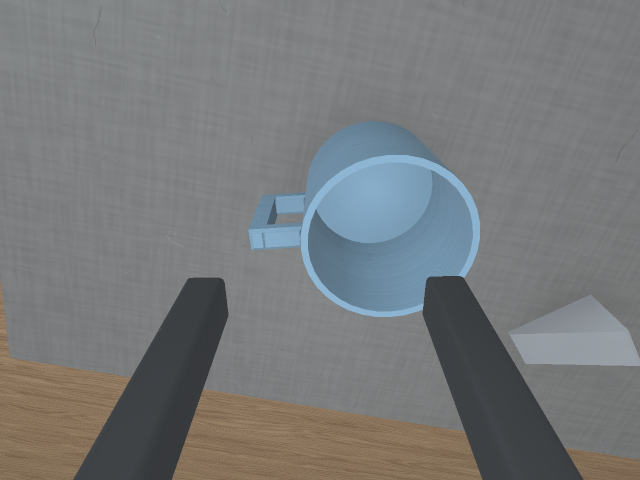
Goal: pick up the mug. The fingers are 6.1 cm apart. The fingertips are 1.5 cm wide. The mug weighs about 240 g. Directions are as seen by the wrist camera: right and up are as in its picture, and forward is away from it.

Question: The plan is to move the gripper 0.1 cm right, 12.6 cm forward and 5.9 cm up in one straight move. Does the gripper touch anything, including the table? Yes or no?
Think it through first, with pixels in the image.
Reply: Path of the gripper's tip: (325, 297) to (324, 172)
Height above the table: 16.4 cm to 2.5 cm
Nothing is in the way.
Answer: No
